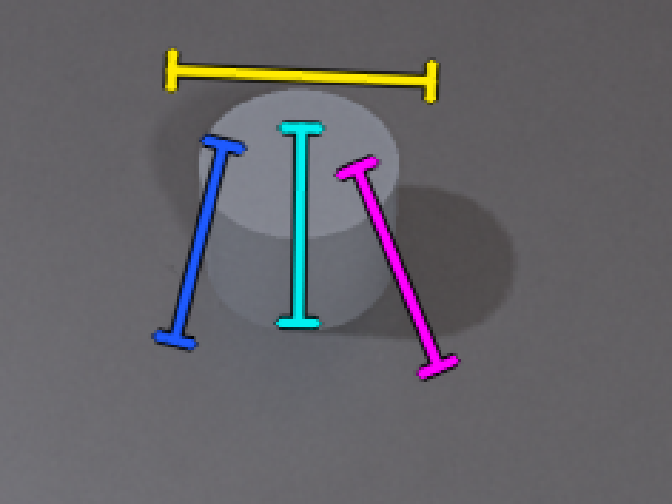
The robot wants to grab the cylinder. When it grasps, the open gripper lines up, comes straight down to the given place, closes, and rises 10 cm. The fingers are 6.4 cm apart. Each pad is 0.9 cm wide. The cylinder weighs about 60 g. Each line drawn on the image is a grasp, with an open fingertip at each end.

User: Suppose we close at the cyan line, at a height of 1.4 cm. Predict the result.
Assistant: It's held firmly, and lifts cleanly.
